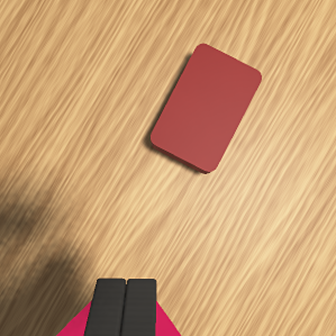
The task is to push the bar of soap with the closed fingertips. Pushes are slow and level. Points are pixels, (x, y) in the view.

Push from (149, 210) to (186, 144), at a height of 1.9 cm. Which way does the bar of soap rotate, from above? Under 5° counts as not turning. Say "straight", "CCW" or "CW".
straight
